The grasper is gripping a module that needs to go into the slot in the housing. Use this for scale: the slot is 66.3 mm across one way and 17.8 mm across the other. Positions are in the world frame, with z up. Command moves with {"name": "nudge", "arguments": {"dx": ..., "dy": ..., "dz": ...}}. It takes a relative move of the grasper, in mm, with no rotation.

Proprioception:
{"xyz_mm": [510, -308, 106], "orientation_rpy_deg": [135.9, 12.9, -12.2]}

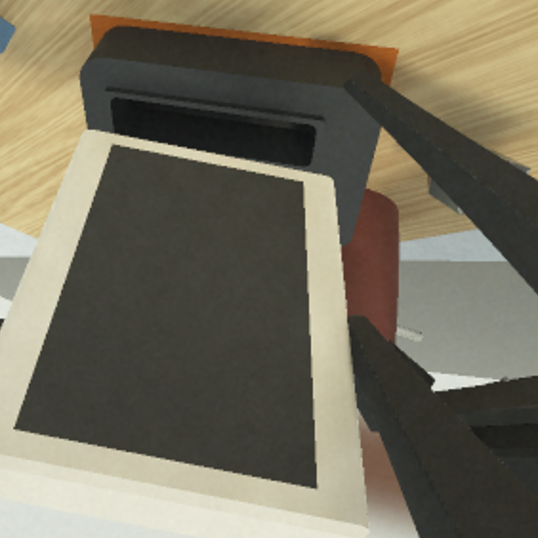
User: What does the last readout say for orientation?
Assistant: [135.9, 12.9, -12.2]

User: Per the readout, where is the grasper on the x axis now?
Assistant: 510 mm
